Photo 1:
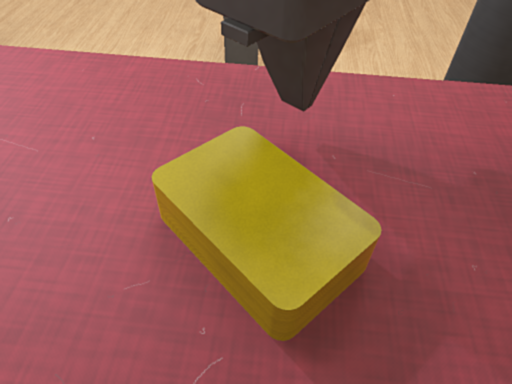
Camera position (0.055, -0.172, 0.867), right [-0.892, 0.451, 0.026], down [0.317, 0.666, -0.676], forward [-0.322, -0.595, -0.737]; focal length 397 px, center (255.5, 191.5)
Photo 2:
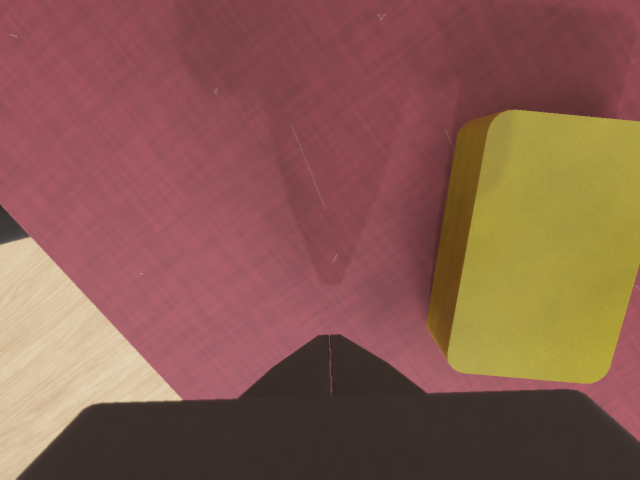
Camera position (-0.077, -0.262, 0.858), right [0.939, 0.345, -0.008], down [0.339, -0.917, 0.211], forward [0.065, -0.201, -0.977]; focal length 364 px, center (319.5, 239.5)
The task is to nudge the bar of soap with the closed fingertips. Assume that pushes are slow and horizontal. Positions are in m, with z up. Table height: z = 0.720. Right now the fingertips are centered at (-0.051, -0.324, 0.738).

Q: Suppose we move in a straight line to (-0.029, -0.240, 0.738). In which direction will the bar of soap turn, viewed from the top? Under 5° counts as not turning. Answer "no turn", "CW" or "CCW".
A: CW
